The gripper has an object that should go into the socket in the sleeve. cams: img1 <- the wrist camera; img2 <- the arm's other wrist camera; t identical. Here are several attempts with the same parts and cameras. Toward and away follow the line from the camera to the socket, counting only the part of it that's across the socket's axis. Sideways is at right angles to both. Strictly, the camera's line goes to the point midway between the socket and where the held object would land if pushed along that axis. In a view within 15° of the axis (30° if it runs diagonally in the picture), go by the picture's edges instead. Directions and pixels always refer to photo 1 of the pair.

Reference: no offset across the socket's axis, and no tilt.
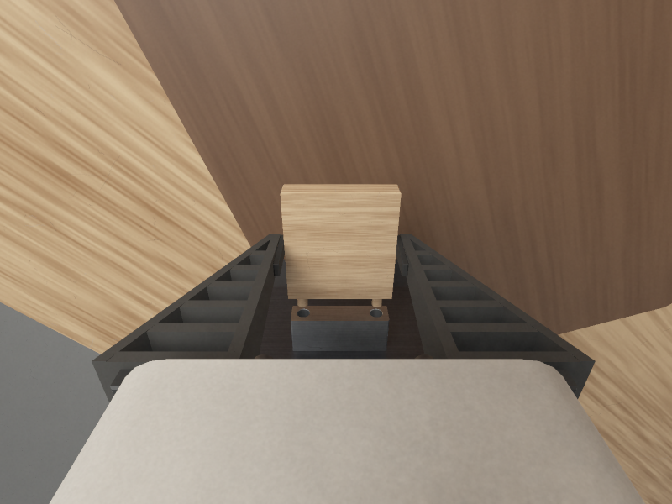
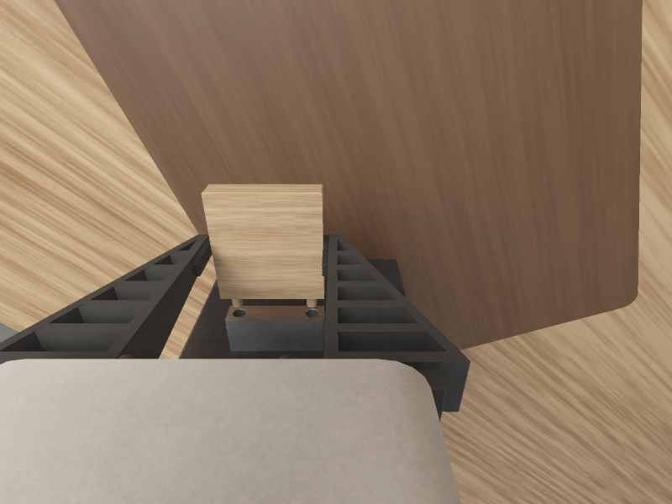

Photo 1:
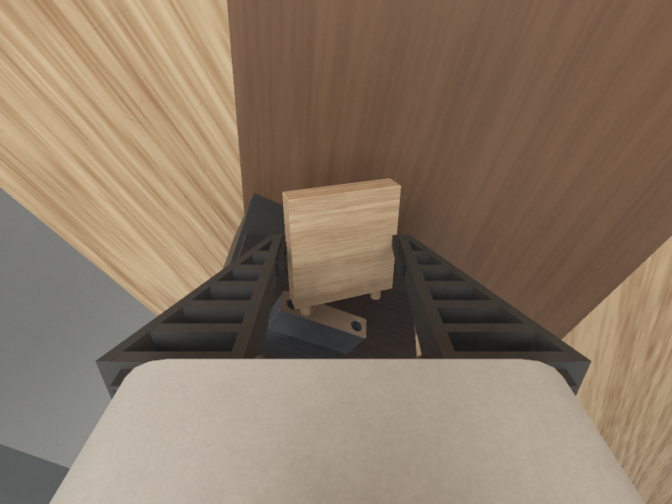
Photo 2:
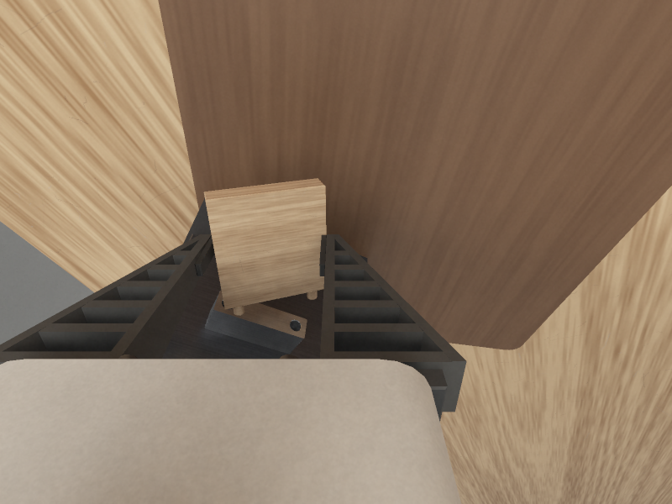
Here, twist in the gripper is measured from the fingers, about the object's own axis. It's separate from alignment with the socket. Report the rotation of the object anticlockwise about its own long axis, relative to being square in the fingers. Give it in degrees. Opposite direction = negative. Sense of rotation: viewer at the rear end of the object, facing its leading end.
+20

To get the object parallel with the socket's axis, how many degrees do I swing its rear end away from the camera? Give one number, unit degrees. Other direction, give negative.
-2

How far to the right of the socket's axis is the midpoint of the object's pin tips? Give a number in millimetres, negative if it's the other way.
+2.4

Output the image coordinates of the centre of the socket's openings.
(325, 314)

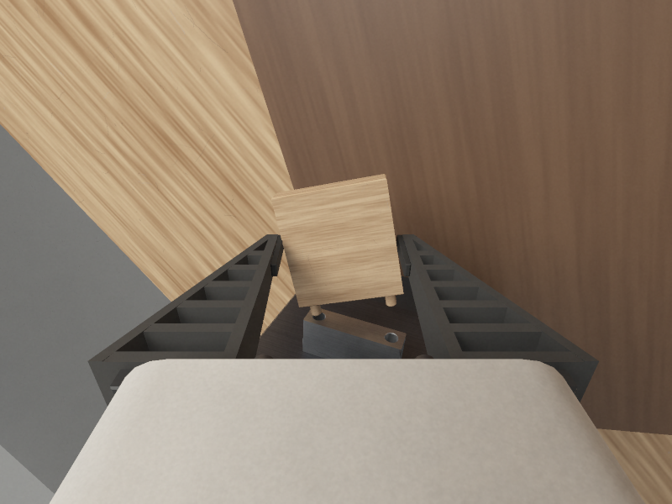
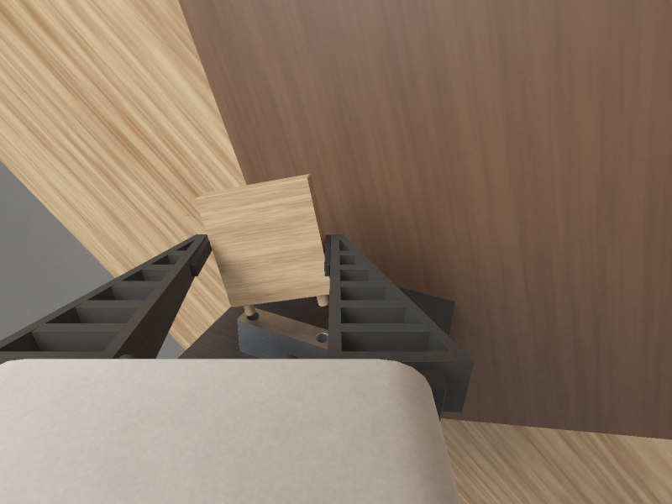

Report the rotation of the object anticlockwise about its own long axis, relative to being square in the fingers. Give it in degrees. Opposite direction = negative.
-5

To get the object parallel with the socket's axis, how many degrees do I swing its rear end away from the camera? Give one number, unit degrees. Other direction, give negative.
-7

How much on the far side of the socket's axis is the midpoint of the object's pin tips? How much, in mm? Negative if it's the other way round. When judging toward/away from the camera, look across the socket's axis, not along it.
+4.8

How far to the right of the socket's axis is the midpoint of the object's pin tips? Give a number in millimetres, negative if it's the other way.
-1.0

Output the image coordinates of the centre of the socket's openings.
(354, 326)
